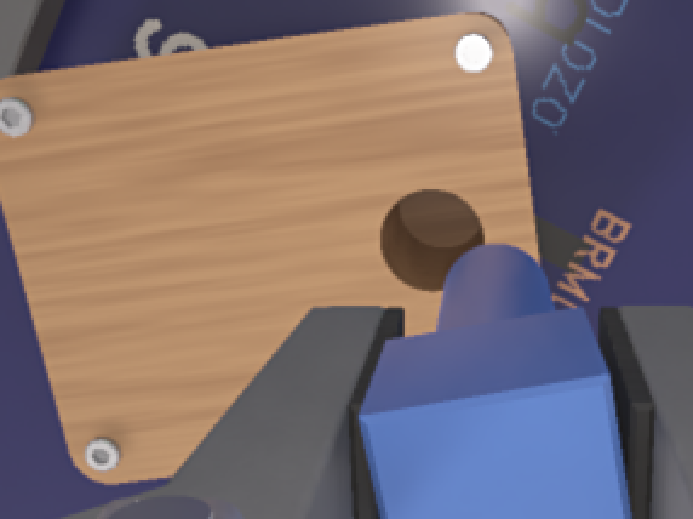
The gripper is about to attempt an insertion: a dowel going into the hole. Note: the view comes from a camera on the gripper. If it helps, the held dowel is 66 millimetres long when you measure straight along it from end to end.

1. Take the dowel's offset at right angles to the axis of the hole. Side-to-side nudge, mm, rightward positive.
-9.7 mm
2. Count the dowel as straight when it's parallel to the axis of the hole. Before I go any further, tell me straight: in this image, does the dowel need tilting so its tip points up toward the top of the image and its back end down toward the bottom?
Yes
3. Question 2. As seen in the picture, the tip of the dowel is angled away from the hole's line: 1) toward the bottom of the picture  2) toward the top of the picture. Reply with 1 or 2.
1
